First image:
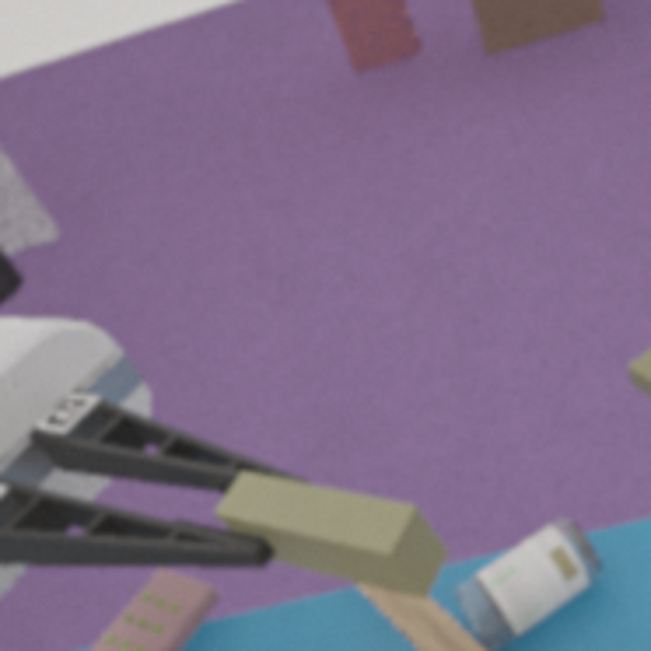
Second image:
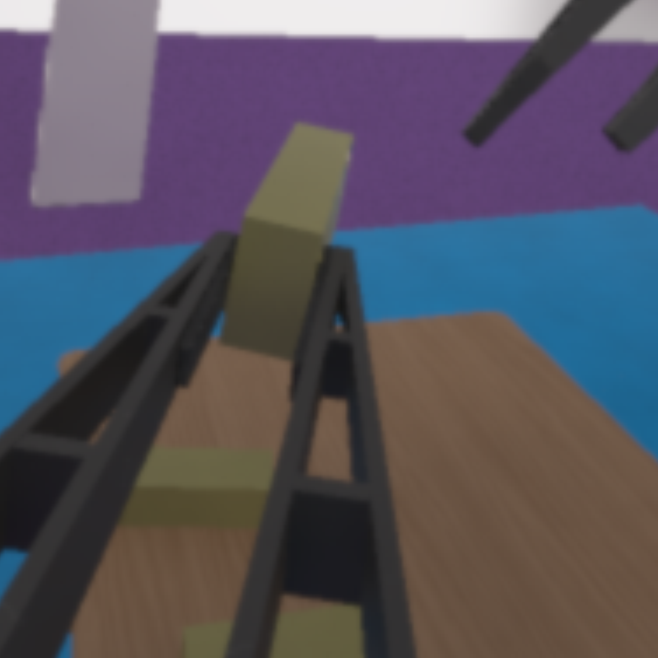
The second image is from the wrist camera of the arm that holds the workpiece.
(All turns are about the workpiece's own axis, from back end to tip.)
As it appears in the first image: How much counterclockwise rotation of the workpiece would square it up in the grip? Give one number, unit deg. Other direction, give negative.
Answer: -6
